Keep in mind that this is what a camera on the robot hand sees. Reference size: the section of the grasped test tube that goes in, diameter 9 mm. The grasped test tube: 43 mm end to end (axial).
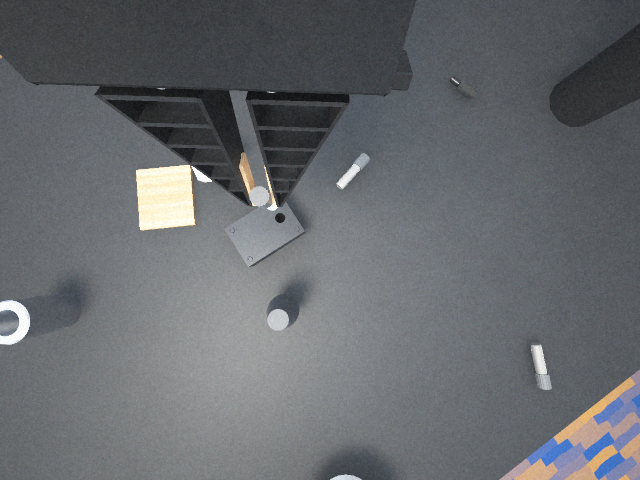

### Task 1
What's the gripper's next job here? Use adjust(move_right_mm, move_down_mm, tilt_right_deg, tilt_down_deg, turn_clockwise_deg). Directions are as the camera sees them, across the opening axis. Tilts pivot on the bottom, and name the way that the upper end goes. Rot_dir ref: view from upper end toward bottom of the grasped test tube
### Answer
adjust(-2.6, 1.0, 0, -5, 0)
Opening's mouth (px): (280, 217)
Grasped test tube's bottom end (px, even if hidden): (272, 204)
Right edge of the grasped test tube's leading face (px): (278, 204)
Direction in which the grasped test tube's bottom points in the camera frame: [-0.02, -0.03, 1.00]
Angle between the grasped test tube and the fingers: 30°
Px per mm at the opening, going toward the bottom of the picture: 1.0
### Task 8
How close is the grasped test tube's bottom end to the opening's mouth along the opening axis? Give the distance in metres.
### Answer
Unclear when looking along the axis: probably 0.0530 to 0.0780 m. A side view would settle it.
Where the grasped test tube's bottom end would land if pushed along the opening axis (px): (282, 216)
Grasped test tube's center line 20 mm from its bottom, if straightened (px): (267, 198)
